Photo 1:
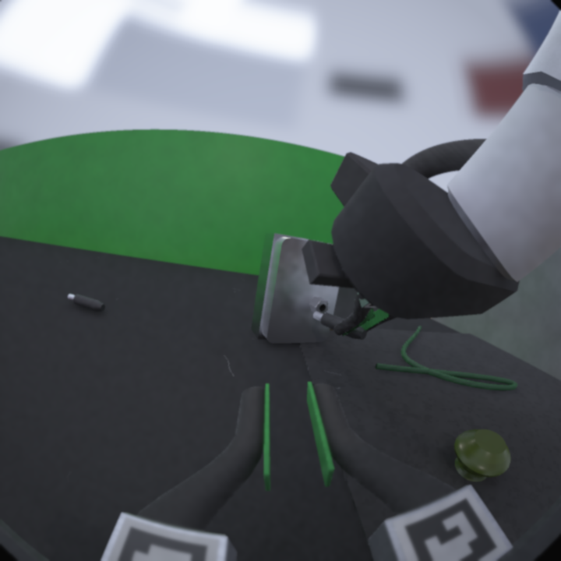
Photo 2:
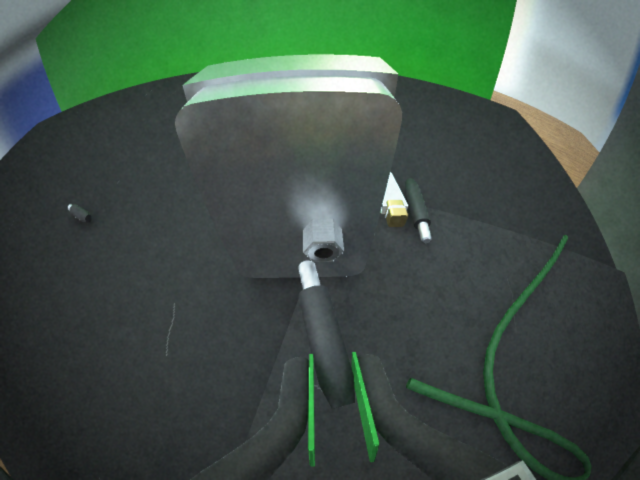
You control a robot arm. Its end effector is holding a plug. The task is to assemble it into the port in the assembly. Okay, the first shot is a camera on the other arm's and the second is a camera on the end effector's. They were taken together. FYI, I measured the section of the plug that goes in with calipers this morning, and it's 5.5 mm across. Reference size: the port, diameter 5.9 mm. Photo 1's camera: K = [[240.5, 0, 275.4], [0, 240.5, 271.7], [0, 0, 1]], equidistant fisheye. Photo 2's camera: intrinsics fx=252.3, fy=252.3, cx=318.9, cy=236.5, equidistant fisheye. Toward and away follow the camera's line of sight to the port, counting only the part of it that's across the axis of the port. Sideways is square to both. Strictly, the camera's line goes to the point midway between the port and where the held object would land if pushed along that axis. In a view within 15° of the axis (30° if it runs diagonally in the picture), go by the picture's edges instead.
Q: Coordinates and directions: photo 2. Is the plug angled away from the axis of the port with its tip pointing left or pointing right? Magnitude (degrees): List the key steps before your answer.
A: Tip at [306, 264]
30 mm back along its center line: [328, 352]
If it were straight, that would be at [306, 356]
The difference has a component of 22.3 px right
At about 3.69 px/mm, that's 22.3 / 3.69 = 6.0 mm
Its tail end leans asin(6.0 / 30) = 12° that way, so its tip points left
So: 12° left
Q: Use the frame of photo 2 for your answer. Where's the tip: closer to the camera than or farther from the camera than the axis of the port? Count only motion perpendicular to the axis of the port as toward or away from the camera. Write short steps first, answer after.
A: Photo 2: tip at [306, 264], port at [323, 253]
Photo 1: tip at [315, 314], port at [322, 307]
Let g be the gap along the axis, d the offset away from photo 2's camera, and s the offset to the right in photo 2
s ≈ -5.7 mm
In photo 2 it looks 3.3 mm out along the axis: 0.83 g + 0.56 d + 0.02 s = 3.3
In photo 1 it looks 7.1 mm across the axis (down is positive): 0.92 d - 0.38 s = 7.1
Solving: g = 0.5 mm, d = 5.4 mm
So: farther
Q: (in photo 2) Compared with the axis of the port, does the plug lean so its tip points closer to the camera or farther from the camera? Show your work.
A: If it were straight, the plug would be seen about 58° from end-on
It's seen about 56° from end-on
Its tail end leans 58 - 56 = 2° closer to the camera, so its tip points farther from the camera
So: farther
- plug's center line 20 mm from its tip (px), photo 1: [334, 322]
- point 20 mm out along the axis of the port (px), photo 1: [337, 316]
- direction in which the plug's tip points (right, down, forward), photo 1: [-0.53, -0.15, 0.83]
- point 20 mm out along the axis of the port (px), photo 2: [326, 314]
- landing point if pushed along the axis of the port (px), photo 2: [306, 262]
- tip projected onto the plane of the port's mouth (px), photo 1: [314, 314]
